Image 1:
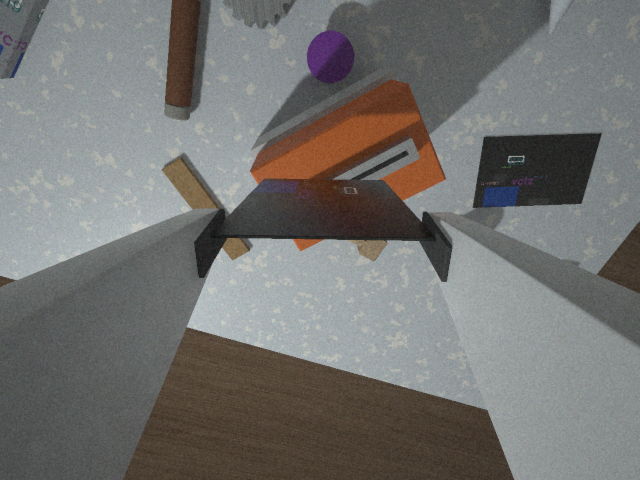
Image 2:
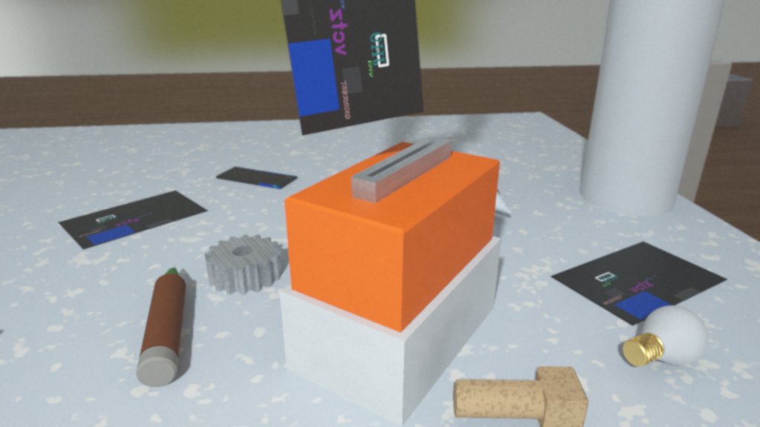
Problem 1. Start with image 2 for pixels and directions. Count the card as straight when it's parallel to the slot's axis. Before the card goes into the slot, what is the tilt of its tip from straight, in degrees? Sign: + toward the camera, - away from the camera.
+5°

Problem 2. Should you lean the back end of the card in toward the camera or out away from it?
toward

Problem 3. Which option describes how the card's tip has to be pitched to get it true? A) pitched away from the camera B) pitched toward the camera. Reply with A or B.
A

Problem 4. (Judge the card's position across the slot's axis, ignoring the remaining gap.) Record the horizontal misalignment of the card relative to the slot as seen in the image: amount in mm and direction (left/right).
16.6 mm left

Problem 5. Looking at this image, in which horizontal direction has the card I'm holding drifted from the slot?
To the left.

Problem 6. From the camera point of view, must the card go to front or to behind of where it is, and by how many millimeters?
To behind, 4.6 mm

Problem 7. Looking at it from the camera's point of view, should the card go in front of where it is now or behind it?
behind

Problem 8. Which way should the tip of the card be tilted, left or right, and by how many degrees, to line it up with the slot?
Left, 6 degrees

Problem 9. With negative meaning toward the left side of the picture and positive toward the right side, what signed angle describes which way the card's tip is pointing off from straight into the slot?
+6°
